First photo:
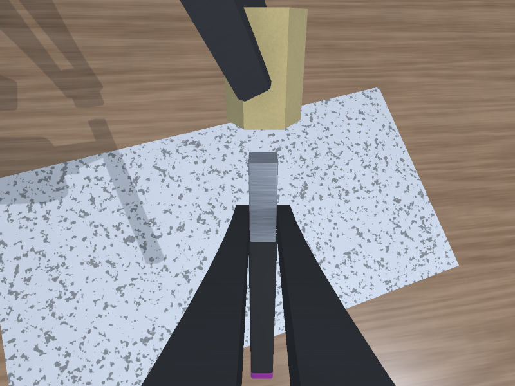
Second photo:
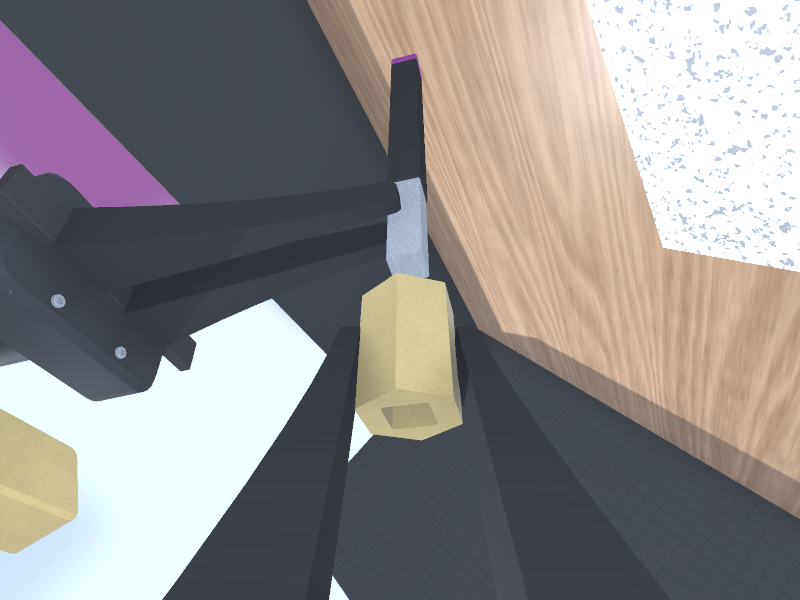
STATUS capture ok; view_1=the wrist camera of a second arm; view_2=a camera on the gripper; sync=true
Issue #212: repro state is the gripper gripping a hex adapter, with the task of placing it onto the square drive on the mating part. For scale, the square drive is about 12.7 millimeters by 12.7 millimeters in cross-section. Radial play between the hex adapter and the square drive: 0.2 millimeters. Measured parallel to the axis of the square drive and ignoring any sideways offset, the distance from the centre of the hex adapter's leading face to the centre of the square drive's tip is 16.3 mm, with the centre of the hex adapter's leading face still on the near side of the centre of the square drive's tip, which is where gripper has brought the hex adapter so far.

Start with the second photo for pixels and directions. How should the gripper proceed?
It's lined up and straight, so guide it straight on.
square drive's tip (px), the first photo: [263, 157]
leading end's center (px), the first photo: [263, 120]
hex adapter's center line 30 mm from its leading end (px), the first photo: [264, 40]
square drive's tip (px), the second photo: [408, 267]
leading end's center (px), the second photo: [408, 303]
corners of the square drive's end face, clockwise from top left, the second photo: [385, 257], [422, 251], [429, 276], [394, 282]
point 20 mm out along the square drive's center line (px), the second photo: [408, 312]
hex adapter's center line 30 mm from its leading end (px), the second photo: [409, 384]
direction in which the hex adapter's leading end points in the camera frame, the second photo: [0.00, -0.76, 0.65]
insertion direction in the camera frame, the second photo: [0.01, -0.76, 0.65]
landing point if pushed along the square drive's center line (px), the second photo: [408, 267]
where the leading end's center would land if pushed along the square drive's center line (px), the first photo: [263, 157]

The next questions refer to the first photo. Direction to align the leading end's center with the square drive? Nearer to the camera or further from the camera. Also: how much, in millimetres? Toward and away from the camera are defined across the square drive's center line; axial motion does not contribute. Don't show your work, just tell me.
0.0 mm
